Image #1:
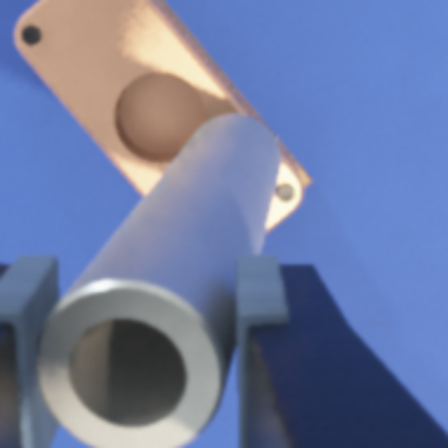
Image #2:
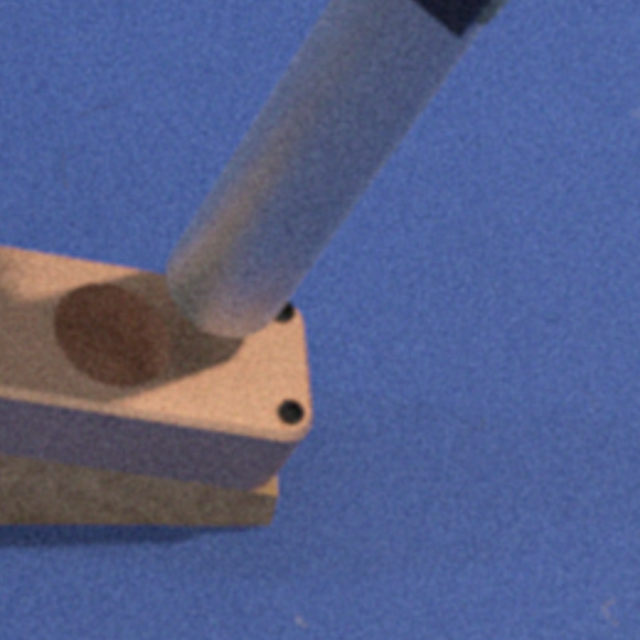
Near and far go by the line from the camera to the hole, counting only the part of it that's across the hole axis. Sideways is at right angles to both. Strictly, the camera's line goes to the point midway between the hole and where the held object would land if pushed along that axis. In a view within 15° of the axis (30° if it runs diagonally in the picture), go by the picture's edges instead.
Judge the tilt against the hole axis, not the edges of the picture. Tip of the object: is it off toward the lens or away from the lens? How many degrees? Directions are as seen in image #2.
Away from the lens, 5.6°
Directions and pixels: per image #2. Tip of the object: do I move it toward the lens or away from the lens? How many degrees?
Toward the lens, 5.6°
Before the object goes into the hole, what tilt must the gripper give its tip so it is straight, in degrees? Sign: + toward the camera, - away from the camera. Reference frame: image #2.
+5.6°
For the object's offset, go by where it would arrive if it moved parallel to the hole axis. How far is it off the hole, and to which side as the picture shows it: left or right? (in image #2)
12.5 mm to the right
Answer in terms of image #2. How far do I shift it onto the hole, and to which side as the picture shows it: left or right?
12.5 mm to the left
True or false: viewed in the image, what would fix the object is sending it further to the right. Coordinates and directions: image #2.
False
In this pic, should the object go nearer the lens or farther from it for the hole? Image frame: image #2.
Nearer
